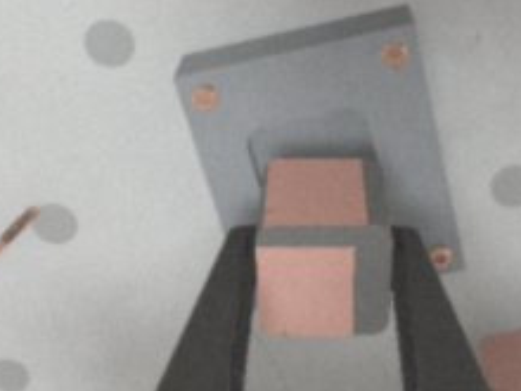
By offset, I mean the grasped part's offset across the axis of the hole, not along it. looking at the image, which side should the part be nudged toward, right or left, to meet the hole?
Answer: left

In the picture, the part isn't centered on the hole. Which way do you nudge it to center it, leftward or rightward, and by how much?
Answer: Leftward, 1.2 mm

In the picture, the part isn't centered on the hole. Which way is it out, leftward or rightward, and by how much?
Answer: Rightward, 1.2 mm

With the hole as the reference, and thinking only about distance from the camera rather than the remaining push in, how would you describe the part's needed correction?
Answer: Closer to the camera

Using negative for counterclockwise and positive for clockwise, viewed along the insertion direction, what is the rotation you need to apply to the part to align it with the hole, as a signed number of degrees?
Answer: -13.6°
